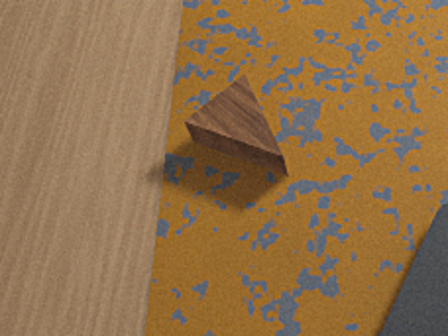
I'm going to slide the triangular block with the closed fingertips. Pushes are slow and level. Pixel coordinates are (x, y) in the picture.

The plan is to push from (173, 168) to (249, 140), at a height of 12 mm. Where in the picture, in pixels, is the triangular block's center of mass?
(240, 126)

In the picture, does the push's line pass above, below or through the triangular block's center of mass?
Below it

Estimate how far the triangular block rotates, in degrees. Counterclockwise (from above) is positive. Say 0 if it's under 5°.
21
